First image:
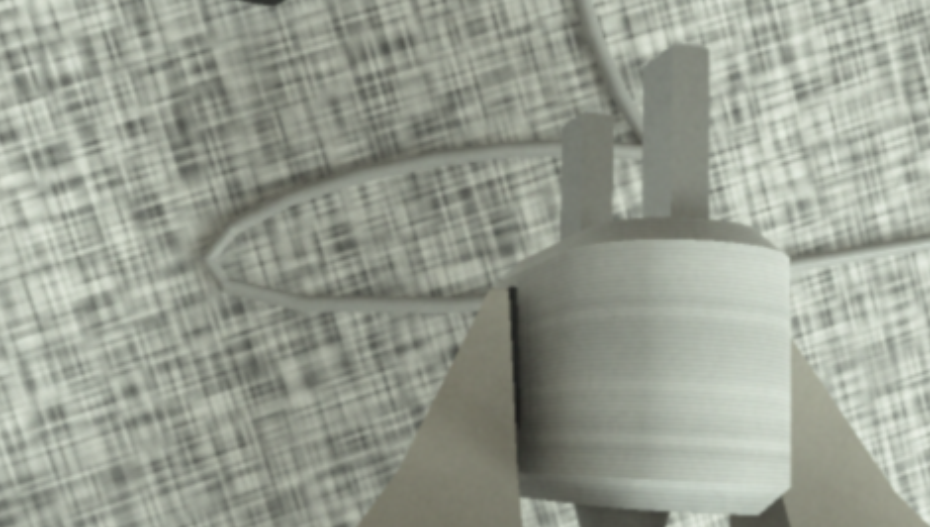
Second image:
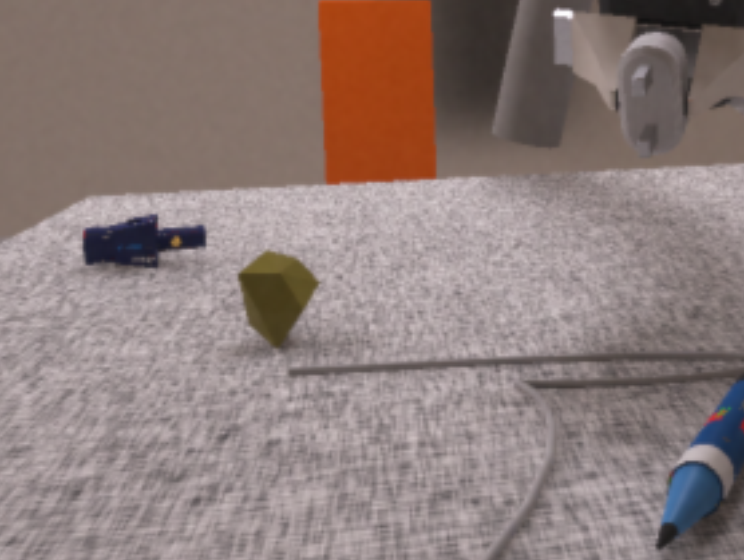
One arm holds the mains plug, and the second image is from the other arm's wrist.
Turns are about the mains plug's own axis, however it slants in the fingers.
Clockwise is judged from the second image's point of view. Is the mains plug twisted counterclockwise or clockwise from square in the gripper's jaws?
Counterclockwise
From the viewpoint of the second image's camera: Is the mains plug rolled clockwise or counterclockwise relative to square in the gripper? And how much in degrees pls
9° counterclockwise
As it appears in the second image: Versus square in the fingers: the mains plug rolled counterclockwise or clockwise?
Counterclockwise
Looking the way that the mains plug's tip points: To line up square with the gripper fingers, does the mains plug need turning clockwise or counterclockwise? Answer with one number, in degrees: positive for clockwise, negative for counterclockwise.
-9
